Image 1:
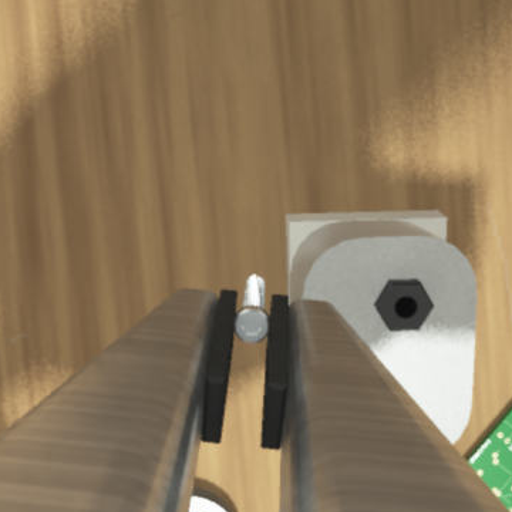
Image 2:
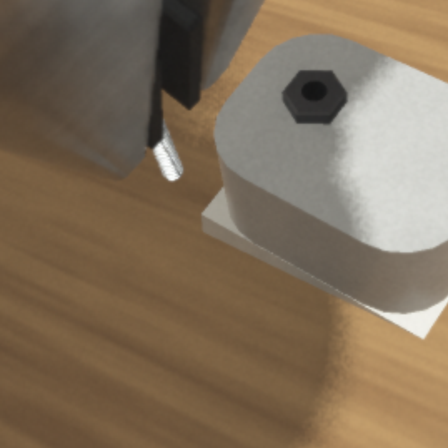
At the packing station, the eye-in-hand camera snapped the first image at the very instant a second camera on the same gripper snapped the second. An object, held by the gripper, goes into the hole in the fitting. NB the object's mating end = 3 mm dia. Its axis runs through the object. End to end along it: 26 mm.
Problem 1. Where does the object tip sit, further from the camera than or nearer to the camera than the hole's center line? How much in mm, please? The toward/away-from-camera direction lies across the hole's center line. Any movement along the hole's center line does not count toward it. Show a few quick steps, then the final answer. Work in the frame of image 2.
Image 2: tip at (173, 171), hole at (314, 90)
Image 1: tip at (255, 284), hole at (406, 307)
Let g be the gap along the axis, d the offset away from image 2's camera, and s the offset to the right in image 2
s ≈ -21.7 mm
In image 2 it looks -9.7 mm out along the axis: 0.61 g + 0.79 d + 0.08 s = -9.7
In image 1 it looks 14.0 mm across the axis (down is positive): -1.0 d + 0.05 s = 14.0
Solving: g = 6.5 mm, d = -15.1 mm
=> nearer, 15.1 mm

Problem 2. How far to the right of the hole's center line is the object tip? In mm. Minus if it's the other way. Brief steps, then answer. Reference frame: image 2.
Tip at (173, 171), hole at (314, 90)
Gap along the axis ≈ 6.6 mm
Pushed straight in, it lands at (179, 197)
Its miss has a component of 148.6 px to the left
Scale that way ≈ 6.84 px/mm
Offset = 148.6 / 6.84 = 21.7 mm
=> -21.7
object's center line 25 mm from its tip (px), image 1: (251, 325)
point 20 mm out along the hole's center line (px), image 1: (440, 341)
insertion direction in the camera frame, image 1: [-0.01, -0.23, 0.97]
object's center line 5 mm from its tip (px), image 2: (165, 153)
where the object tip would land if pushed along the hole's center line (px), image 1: (252, 275)

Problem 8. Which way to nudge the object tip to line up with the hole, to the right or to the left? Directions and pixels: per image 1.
right

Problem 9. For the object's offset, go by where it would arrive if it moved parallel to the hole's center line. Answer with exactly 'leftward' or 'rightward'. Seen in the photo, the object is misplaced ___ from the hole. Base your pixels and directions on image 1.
leftward
